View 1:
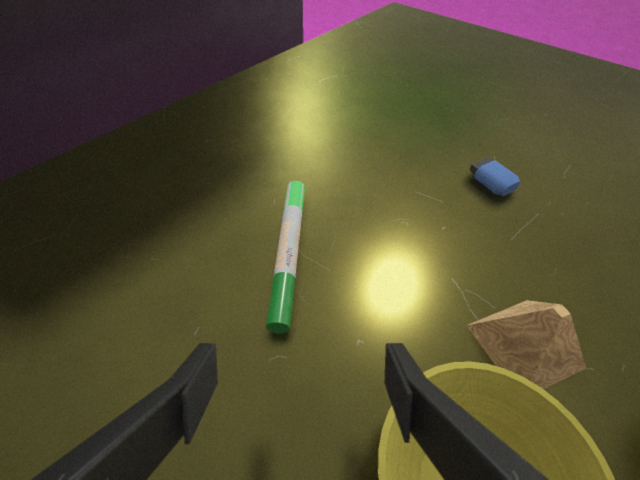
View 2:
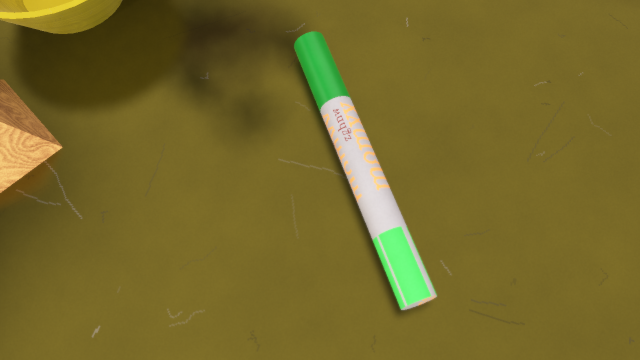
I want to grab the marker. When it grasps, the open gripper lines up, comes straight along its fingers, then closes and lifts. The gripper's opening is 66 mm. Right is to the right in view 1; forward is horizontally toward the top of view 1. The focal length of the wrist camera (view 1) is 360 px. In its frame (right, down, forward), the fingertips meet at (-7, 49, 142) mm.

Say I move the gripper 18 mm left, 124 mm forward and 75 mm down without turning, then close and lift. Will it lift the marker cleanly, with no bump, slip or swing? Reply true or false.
true
